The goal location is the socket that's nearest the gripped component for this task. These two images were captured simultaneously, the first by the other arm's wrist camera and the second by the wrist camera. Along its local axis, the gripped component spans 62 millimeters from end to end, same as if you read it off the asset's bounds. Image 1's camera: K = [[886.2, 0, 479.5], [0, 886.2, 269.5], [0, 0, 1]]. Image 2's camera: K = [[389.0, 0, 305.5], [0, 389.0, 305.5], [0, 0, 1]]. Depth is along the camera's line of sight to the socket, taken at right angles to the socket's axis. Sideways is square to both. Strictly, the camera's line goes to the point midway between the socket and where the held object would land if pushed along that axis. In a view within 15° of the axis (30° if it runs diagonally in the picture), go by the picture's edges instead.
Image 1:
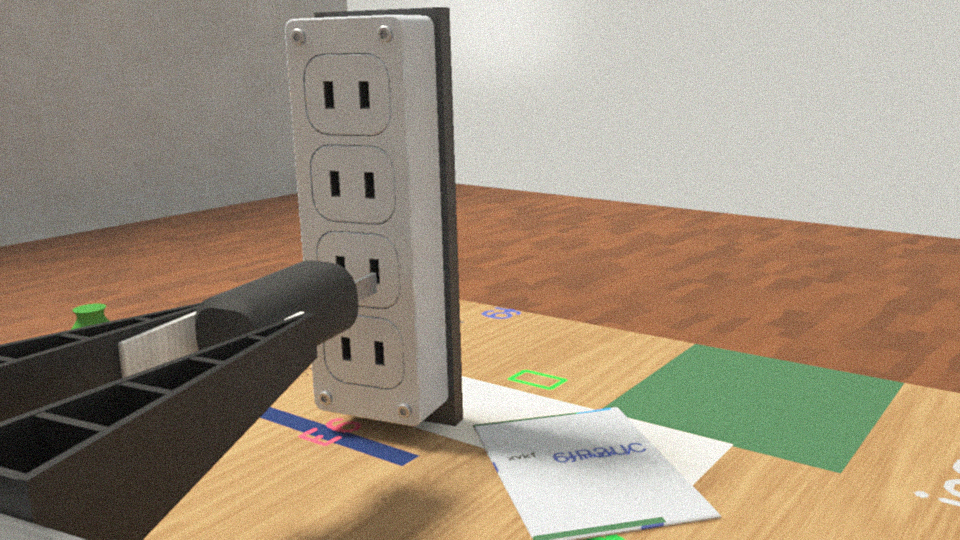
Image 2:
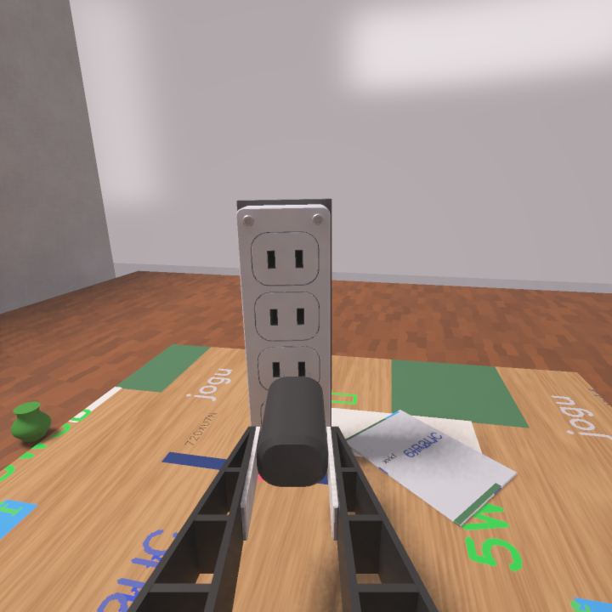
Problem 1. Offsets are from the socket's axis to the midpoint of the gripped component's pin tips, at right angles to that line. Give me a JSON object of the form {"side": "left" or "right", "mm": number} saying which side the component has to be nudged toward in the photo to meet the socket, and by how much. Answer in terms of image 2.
{"side": "left", "mm": 3.8}
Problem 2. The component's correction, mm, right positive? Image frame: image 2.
-3.8 mm
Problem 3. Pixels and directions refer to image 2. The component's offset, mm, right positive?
3.8 mm
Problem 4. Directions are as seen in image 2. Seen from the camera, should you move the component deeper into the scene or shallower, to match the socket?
Shallower
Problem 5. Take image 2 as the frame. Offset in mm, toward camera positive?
-1.3 mm
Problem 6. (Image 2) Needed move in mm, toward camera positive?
1.3 mm
